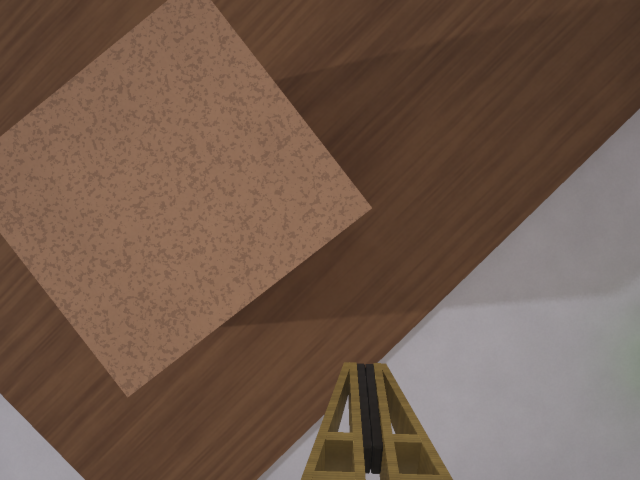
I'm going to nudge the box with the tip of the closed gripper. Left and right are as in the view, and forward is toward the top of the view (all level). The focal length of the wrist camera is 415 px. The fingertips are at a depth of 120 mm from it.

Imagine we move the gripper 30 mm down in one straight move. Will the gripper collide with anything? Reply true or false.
false
